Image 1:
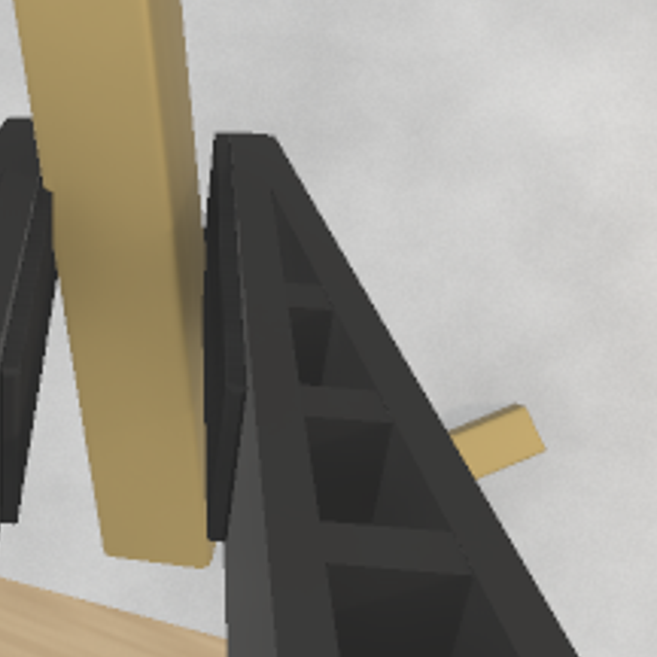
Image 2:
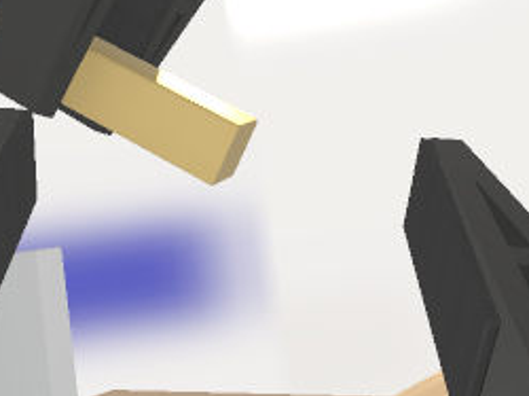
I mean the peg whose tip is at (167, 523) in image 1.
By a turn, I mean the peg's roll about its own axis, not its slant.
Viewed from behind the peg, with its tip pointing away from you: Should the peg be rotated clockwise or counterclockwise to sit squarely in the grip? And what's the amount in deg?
counterclockwise, 13 deg
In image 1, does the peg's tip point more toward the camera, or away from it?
away
